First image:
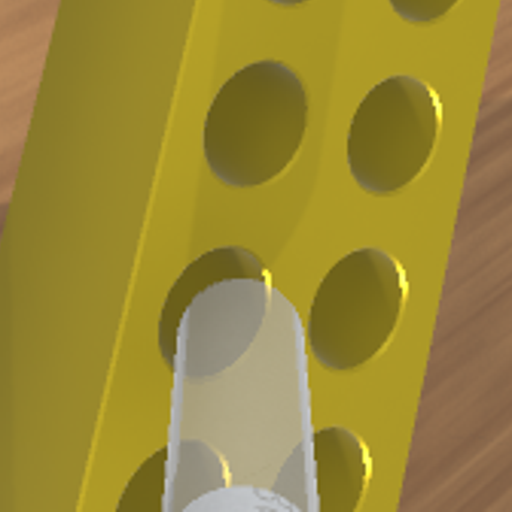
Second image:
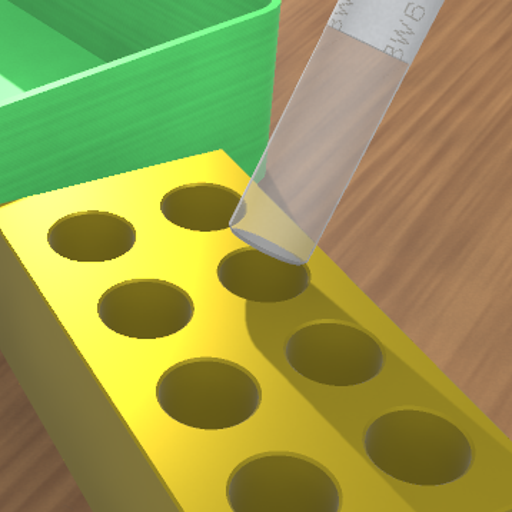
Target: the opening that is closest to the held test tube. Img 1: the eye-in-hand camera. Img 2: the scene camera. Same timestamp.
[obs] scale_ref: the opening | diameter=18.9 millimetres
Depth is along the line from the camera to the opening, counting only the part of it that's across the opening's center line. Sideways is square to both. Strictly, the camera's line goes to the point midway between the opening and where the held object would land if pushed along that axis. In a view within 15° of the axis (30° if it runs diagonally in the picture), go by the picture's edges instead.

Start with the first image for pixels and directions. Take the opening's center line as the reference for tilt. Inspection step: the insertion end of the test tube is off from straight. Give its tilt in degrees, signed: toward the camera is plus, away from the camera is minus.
-24°
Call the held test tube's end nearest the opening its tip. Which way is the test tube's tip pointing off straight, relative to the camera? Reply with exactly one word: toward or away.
away
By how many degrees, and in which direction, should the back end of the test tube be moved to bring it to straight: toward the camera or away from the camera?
24°, away from the camera
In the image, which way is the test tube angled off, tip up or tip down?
Tip up
